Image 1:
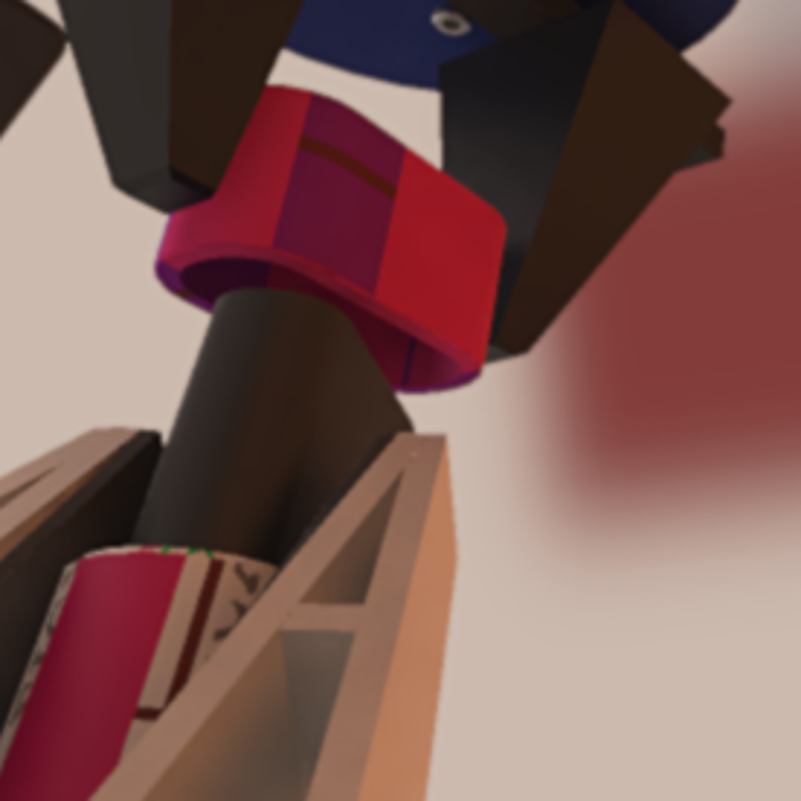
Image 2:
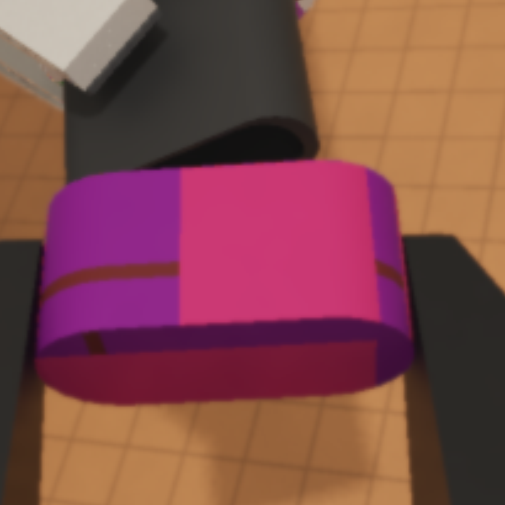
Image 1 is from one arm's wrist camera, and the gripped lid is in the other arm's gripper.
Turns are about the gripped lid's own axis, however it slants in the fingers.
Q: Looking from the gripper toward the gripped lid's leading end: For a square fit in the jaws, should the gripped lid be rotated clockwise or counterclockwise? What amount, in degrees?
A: 5° clockwise
